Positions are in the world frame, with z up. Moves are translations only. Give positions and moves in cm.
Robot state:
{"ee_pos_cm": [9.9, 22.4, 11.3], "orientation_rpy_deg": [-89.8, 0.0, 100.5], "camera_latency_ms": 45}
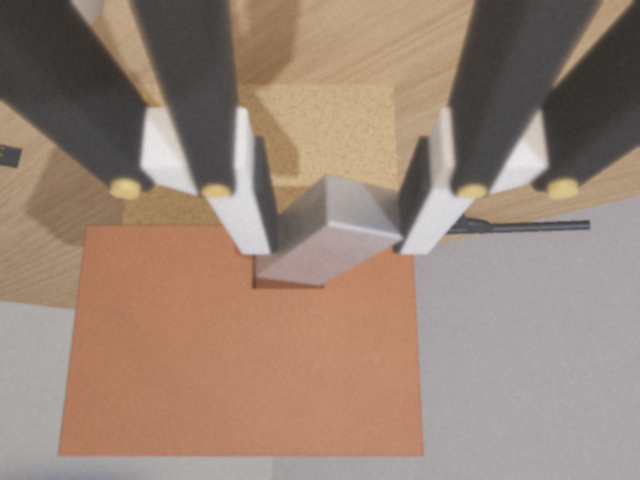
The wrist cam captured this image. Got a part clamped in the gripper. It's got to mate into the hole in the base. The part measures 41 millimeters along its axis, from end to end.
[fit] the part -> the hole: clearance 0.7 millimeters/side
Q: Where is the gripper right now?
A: [9.9, 22.4, 11.3]

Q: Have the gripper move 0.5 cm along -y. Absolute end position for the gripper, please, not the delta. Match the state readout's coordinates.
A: [9.9, 21.9, 11.3]
